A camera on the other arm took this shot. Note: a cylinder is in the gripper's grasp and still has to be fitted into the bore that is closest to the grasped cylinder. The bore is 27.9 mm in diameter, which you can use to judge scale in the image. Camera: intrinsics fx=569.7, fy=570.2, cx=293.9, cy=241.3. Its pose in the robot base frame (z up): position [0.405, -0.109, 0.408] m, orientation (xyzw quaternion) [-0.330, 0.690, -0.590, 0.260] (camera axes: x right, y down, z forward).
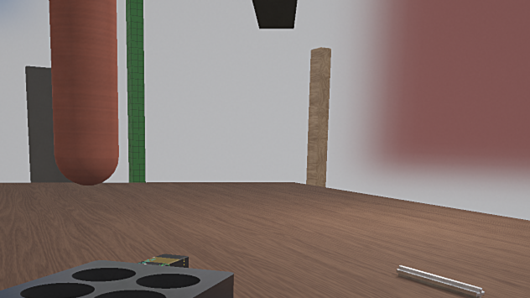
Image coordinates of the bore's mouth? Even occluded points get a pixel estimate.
x=104, y=274
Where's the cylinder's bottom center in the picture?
x=87, y=185
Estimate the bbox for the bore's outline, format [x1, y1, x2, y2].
[71, 267, 135, 281]
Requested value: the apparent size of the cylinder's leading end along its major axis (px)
13
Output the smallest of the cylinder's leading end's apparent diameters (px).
1
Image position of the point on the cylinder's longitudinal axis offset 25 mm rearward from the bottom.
x=86, y=126
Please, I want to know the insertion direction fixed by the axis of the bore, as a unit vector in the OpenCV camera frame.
[-0.03, 0.99, 0.17]
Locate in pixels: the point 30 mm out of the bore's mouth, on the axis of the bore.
x=102, y=208
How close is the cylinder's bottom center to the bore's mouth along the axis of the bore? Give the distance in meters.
0.0407 m
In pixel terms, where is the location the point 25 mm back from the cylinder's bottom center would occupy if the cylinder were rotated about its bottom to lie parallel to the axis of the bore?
x=86, y=126
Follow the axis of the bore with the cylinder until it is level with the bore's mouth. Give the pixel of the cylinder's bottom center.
x=90, y=276
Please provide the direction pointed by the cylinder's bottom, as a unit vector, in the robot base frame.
[0.00, 0.00, -1.00]
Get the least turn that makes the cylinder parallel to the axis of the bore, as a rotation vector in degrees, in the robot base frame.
[0, 0, 0]
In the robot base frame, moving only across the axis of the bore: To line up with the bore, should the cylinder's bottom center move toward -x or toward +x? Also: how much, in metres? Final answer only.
0.0005 m +x
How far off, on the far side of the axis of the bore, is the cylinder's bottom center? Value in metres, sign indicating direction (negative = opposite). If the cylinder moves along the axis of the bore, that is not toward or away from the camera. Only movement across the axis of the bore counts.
-0.0029
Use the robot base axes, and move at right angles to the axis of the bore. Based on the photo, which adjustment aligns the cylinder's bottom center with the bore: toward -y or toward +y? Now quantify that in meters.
0.0065 m -y
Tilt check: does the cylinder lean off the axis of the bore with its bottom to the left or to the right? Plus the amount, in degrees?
0.3 degrees left
